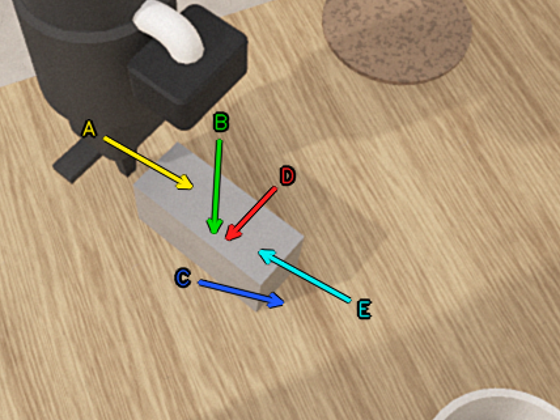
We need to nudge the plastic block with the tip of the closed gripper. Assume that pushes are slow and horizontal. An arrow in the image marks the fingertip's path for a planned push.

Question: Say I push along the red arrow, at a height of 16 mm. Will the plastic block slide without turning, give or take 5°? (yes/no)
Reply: no
